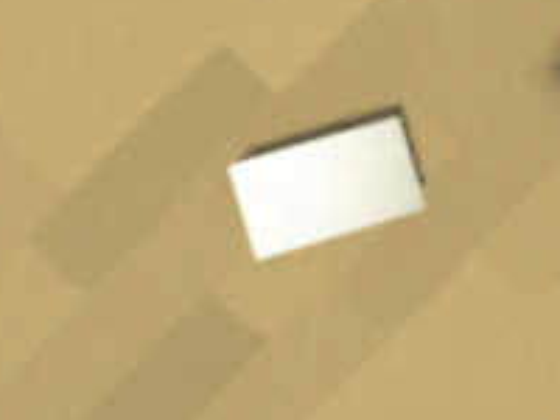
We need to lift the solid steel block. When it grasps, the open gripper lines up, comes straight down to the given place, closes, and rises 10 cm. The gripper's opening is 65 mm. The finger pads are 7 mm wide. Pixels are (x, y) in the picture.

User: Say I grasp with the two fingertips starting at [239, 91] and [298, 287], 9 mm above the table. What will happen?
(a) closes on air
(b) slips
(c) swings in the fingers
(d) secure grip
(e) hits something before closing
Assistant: d
